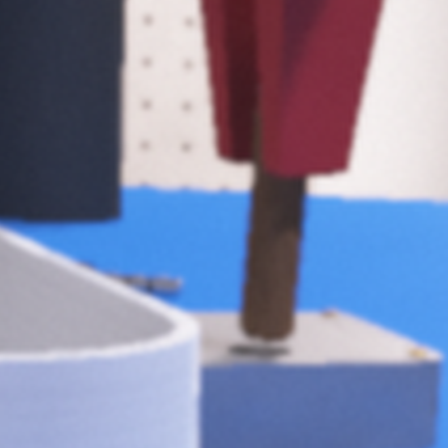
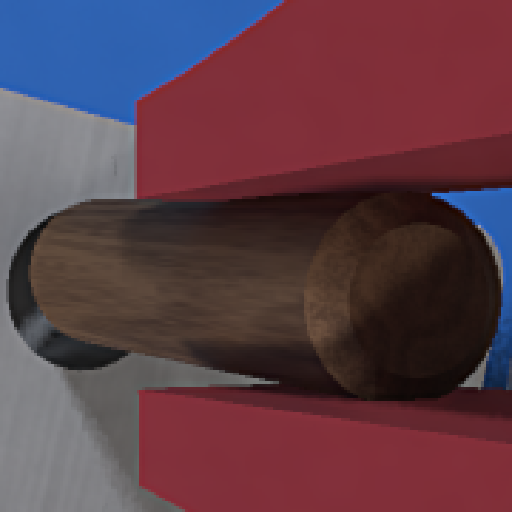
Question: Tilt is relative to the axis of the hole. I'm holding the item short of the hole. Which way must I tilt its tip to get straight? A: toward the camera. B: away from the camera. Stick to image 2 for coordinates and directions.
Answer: A
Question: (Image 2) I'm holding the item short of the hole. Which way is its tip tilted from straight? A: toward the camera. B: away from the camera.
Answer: B
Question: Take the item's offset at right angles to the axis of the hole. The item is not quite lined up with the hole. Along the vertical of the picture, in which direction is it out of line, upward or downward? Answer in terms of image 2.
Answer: Upward
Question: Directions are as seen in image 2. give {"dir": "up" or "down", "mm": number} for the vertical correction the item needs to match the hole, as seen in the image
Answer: {"dir": "down", "mm": 1.6}
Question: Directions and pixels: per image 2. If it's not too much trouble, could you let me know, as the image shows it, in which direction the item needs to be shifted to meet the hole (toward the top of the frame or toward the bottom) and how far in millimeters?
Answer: Toward the bottom of the frame, 1.6 mm
